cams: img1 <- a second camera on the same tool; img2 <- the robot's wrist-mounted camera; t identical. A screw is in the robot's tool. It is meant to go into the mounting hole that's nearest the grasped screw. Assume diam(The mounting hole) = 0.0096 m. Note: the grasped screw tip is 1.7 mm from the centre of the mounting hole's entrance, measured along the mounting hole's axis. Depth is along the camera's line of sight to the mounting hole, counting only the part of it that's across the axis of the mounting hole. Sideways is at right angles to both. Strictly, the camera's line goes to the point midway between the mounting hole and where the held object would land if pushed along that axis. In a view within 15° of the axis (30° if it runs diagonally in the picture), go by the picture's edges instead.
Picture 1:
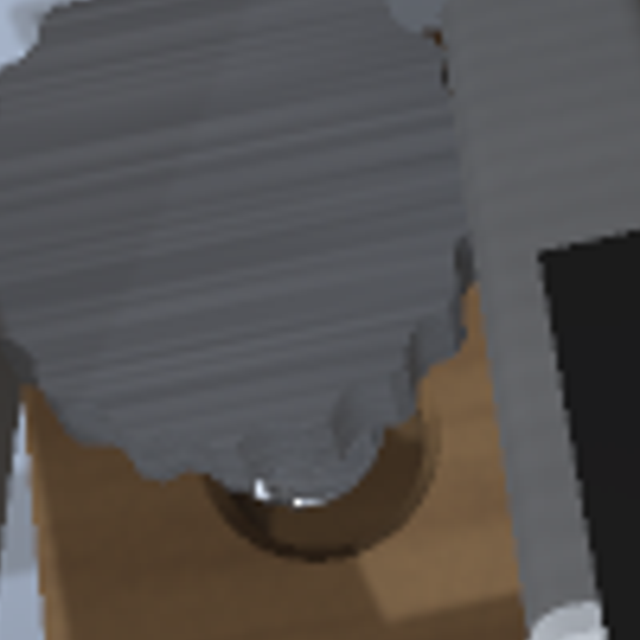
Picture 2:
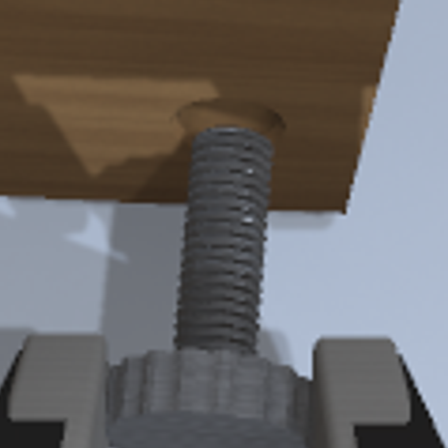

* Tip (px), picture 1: [299, 423]
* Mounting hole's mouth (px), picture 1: [318, 437]
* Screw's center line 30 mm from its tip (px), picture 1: [216, 183]
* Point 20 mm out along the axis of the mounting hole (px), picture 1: [249, 297]
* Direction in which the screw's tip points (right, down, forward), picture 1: [0.11, 0.50, 0.86]
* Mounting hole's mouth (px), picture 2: [227, 126]
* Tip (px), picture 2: [232, 143]
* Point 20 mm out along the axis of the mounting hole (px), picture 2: [219, 321]
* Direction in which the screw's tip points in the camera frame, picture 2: [0.07, -0.94, 0.33]
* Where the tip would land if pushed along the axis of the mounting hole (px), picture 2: [233, 127]
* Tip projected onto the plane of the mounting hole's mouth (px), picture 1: [304, 433]

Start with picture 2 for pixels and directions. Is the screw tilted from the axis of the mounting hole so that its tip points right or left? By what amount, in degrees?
Right, 3 degrees

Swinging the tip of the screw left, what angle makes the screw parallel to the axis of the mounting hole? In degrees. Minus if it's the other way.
3

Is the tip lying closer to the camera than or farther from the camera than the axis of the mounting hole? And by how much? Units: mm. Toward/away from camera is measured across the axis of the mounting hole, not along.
0 mm

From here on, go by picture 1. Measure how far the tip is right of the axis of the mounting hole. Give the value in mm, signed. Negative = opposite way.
0
